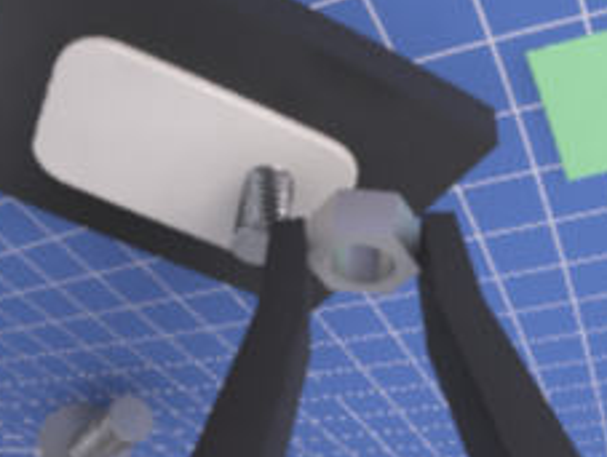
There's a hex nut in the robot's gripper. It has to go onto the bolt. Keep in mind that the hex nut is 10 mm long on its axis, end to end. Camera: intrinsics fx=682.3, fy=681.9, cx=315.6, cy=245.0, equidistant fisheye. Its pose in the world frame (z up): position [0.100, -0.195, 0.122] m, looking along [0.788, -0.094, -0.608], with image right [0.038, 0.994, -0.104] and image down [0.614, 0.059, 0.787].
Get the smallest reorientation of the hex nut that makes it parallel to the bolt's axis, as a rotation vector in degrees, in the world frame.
[-2, -2, 0]

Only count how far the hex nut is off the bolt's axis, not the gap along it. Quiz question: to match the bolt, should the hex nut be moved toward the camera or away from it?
Away from it

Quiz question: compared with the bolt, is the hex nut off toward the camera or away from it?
Toward it

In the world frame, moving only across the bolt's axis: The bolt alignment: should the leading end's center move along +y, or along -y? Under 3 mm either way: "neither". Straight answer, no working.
-y

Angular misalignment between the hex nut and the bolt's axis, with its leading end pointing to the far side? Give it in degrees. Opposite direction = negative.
-2

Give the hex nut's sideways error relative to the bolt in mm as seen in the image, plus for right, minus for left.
+21 mm

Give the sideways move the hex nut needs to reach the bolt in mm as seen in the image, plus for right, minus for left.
-21 mm

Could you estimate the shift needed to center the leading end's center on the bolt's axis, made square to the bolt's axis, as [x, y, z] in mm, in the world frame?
[13.4, -23.2, 0.0]

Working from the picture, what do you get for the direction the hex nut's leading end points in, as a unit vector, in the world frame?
[-0.04, 0.03, -1.00]

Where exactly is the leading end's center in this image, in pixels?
(365, 221)

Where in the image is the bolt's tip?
(256, 249)

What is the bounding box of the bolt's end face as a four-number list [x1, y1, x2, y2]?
[230, 232, 283, 265]

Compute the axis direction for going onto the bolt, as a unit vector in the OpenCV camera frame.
[0.10, -0.79, 0.61]

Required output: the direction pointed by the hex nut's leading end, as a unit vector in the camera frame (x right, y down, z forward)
[0.13, -0.81, 0.58]

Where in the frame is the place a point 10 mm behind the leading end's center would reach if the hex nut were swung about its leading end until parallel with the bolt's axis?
(362, 263)

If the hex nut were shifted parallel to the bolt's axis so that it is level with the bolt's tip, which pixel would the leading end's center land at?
(366, 214)
